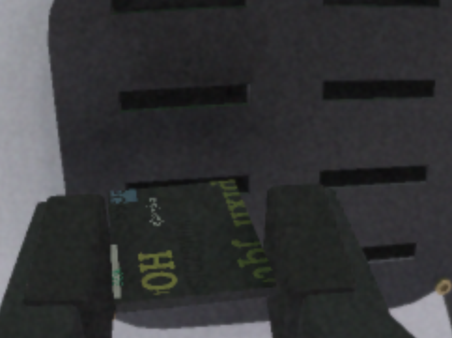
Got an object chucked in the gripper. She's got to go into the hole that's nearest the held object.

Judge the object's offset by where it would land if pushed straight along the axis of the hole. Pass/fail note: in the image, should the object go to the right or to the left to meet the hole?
To the right

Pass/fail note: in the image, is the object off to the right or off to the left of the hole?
Off to the left

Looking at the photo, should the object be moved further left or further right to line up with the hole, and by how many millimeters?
Further right, 3 mm

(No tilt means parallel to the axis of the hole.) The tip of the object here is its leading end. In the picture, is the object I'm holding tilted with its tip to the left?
Yes

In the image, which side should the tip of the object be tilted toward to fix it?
Right

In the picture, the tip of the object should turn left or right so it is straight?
right

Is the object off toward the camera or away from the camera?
toward the camera

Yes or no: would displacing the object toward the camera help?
No

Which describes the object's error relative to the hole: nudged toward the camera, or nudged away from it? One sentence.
It's nudged toward the camera.

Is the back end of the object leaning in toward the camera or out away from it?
away

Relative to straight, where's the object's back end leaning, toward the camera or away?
It's leaning away from the camera.

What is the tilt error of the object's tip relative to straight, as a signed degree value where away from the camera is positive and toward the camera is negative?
-7°
